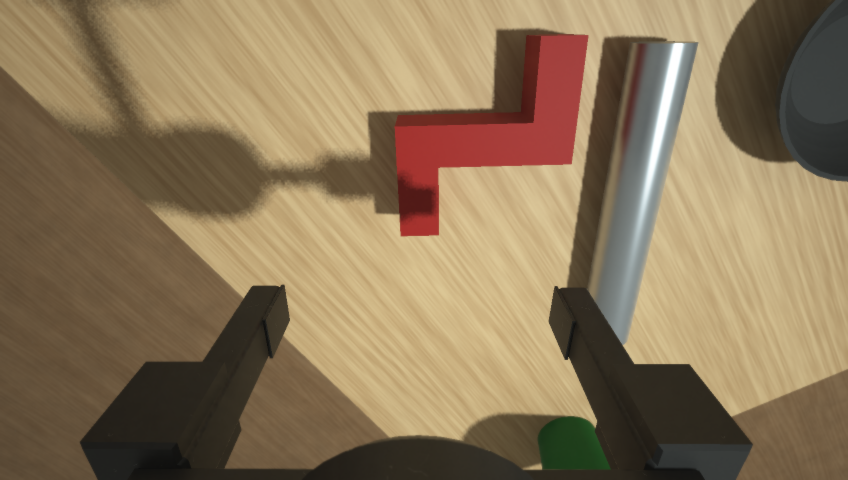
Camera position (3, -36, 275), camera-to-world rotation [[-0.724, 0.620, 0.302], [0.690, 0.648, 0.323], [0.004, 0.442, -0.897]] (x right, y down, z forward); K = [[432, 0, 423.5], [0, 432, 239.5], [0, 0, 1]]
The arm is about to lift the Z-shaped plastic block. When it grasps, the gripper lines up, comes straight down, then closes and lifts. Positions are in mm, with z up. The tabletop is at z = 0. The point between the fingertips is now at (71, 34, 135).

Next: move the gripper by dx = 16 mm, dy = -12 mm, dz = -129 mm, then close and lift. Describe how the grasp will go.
It's held firmly, and lifts cleanly.
